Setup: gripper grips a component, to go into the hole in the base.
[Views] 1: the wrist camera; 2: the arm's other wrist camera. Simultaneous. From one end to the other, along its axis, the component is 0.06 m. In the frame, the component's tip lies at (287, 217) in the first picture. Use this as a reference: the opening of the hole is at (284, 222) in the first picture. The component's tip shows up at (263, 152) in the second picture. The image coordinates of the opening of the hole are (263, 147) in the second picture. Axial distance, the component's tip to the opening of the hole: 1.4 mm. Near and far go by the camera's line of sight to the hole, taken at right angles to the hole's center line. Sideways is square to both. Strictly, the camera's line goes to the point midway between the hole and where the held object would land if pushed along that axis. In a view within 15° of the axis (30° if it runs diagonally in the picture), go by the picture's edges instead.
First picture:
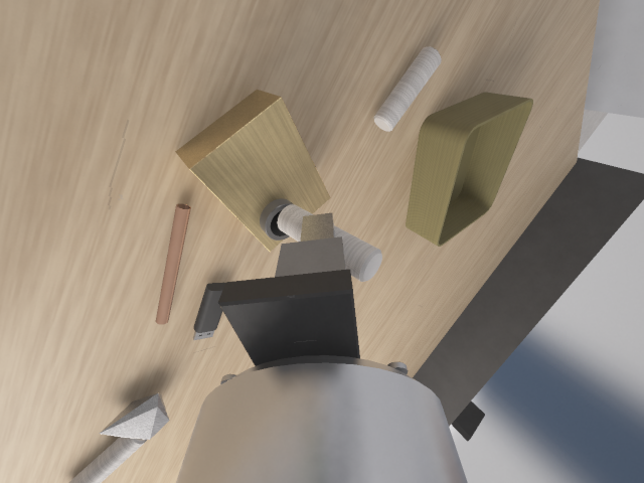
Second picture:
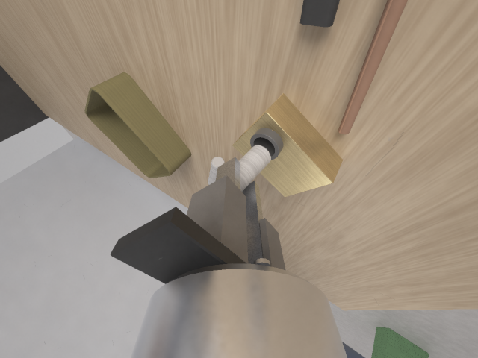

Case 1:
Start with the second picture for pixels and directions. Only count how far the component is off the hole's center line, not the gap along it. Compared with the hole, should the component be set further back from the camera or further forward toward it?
Further forward

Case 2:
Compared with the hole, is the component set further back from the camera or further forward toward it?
Further back

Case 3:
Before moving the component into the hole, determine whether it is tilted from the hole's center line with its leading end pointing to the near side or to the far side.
Near side

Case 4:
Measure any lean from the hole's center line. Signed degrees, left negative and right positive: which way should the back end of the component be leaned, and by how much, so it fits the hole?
+5.8°

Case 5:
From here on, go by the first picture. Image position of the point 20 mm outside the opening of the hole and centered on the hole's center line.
(302, 240)

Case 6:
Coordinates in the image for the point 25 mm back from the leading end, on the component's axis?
(318, 235)

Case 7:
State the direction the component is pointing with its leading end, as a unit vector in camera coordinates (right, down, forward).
[-0.72, -0.43, 0.55]

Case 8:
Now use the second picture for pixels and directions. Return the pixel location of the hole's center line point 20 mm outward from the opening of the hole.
(250, 164)

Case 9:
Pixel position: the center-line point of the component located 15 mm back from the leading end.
(250, 165)

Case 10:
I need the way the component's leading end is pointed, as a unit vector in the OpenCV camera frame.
[0.65, -0.66, 0.37]

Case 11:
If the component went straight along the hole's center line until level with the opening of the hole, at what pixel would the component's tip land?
(263, 151)

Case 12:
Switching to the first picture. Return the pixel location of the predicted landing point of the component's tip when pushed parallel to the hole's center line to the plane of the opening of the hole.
(286, 216)

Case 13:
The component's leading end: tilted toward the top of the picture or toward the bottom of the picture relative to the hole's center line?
Down
